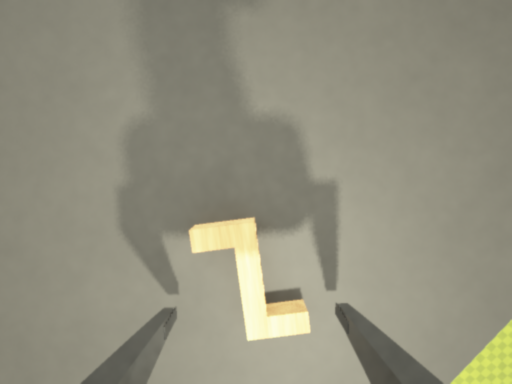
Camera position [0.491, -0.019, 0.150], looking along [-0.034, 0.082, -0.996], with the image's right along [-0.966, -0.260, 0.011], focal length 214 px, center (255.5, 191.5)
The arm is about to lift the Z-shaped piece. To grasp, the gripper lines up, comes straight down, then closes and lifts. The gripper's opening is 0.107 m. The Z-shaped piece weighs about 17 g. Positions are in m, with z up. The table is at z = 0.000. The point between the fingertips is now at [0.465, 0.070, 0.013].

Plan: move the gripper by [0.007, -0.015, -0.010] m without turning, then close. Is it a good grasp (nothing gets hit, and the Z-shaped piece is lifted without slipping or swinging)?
Yes.

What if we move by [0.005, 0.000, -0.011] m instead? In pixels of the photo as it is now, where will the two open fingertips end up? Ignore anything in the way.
[176, 300] and [323, 297]

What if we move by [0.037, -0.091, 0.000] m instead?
[153, 166] and [321, 163]

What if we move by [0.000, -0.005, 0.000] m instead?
[178, 306] and [337, 302]

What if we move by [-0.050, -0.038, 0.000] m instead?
[263, 277] and [422, 274]
